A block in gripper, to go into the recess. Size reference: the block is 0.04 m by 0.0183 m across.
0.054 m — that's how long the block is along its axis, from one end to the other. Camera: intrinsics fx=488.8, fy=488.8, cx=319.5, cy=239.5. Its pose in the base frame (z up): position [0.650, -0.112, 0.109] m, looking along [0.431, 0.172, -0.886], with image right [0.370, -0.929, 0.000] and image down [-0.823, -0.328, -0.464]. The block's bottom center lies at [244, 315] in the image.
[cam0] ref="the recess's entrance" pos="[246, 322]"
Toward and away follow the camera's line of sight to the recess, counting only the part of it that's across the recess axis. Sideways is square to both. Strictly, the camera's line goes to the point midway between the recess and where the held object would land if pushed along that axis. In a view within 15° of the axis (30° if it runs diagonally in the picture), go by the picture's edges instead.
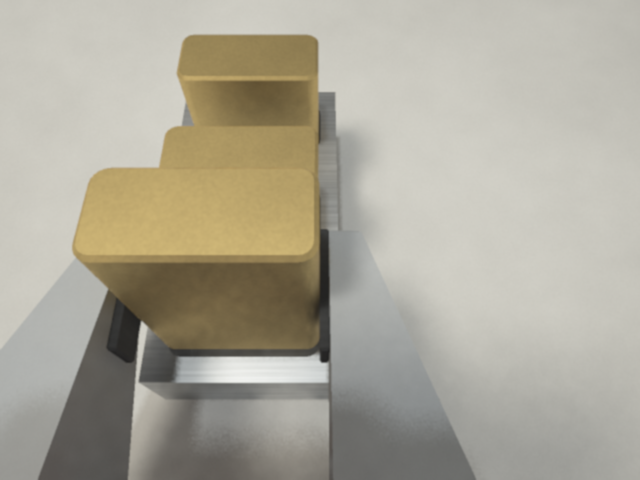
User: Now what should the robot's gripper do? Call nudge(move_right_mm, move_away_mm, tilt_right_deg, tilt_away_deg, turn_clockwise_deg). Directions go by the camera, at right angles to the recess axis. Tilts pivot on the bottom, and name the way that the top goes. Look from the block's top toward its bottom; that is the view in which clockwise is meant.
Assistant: nudge(-0.2, 0.4, 0, 0, 0)
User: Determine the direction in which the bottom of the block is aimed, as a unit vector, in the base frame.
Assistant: [0.00, 0.00, -1.00]
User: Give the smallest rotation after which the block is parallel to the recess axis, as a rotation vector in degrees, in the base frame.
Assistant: [0, 0, 0]
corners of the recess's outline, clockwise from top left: [176, 289], [320, 289], [320, 357], [166, 357]
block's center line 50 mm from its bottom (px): [204, 223]
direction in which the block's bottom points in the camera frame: [0.00, 0.46, 0.89]
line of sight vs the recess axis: 20°
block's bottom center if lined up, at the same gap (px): [242, 314]
